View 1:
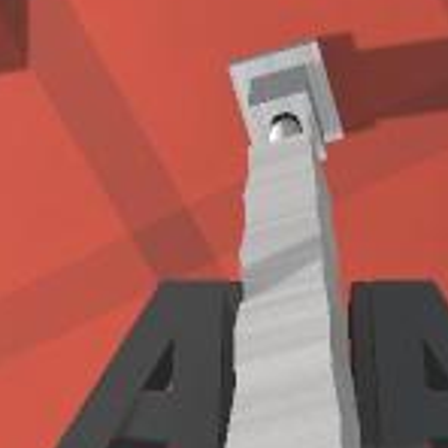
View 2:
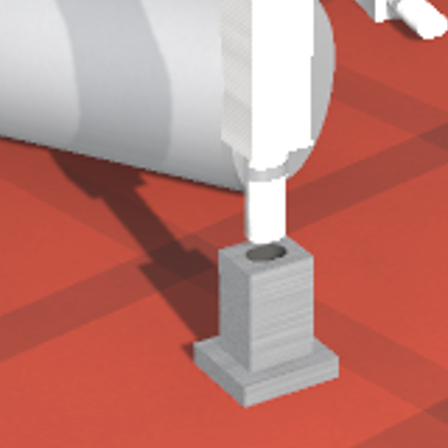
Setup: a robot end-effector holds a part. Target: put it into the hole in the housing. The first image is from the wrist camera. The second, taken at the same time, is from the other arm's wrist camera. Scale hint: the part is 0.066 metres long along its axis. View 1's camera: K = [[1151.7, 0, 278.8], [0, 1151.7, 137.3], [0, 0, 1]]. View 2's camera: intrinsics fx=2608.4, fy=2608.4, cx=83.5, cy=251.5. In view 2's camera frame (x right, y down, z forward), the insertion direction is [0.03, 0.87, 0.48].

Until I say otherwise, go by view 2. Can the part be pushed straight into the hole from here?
Yes. It's lined up and straight, so guide it straight in.
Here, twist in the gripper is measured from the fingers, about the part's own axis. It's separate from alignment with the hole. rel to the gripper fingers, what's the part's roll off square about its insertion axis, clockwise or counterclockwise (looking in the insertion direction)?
counterclockwise
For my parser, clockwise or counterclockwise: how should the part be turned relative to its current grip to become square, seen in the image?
clockwise
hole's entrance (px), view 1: (287, 133)
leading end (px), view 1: (288, 138)
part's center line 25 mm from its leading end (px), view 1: (291, 232)
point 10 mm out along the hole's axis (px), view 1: (288, 164)
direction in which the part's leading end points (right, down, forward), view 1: [0.00, -0.30, 0.95]
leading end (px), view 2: (265, 235)
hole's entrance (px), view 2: (266, 253)
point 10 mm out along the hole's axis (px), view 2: (266, 166)
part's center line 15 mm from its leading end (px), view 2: (266, 103)
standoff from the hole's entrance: 2.1 mm
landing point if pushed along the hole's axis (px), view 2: (265, 253)
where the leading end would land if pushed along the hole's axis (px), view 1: (288, 132)
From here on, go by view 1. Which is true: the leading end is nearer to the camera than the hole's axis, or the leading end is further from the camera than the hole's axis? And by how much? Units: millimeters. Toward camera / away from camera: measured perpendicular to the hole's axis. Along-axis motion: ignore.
nearer, 0.1 mm
